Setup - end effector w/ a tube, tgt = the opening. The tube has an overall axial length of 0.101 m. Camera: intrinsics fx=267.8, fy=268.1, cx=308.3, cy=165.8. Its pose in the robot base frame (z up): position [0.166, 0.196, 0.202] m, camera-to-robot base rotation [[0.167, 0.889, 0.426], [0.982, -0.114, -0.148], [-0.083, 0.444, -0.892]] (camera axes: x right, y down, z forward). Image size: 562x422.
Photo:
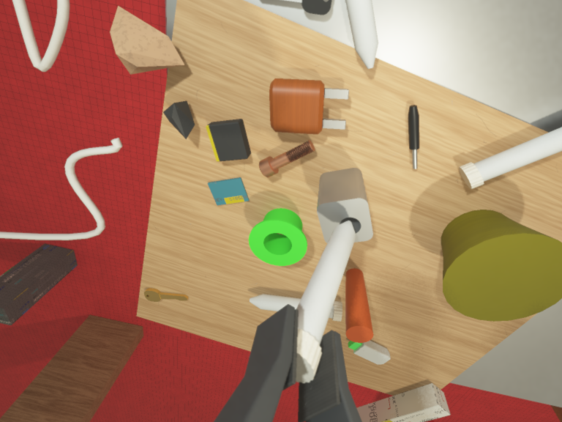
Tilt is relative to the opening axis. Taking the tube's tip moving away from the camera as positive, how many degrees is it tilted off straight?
5°
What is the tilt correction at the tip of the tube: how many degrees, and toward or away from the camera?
5° toward the camera
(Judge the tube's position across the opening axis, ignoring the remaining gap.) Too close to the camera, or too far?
Too close.
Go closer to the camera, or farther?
Farther.
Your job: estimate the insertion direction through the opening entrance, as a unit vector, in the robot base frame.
[0.00, 0.00, -1.00]
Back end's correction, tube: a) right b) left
a
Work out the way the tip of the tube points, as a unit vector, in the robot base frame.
[0.10, 0.26, -0.96]
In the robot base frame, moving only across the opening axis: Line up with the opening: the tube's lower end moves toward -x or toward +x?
+x
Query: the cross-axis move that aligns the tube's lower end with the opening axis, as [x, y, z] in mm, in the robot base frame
[3.5, 0.4, 0.0]
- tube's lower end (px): (349, 222)
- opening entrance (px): (350, 226)
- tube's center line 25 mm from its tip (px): (340, 244)
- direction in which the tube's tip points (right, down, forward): [0.35, -0.37, 0.86]
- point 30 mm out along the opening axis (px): (352, 257)
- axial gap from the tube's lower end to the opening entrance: 0.7 mm
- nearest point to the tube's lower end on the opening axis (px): (350, 226)
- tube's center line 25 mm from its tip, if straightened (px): (351, 248)
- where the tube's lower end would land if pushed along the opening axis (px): (348, 222)
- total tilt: 16°
